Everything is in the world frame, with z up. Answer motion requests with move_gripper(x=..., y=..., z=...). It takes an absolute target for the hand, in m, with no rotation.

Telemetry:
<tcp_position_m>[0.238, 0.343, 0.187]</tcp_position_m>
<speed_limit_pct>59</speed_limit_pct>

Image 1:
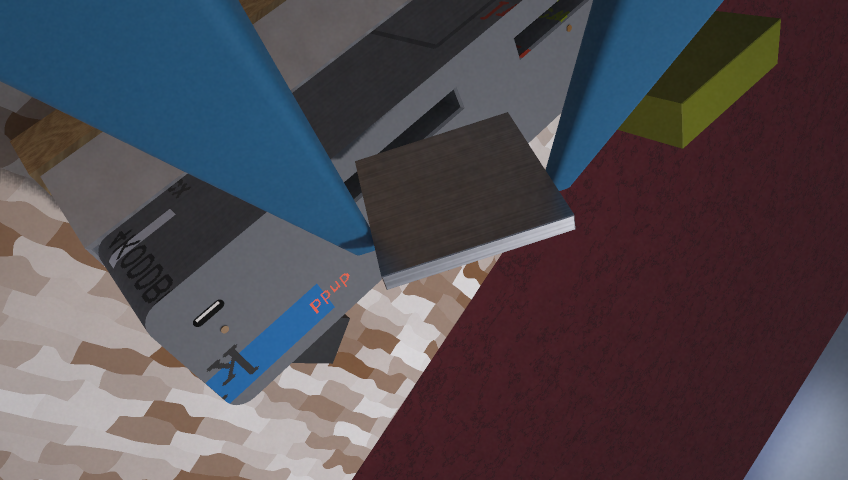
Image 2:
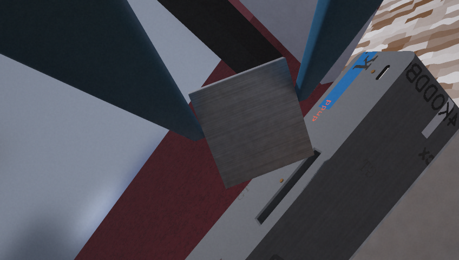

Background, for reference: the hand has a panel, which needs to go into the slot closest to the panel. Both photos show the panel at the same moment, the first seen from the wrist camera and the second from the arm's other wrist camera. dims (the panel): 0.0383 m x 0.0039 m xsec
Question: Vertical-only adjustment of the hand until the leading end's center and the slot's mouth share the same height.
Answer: move_gripper(x=0.238, y=0.343, z=0.172)
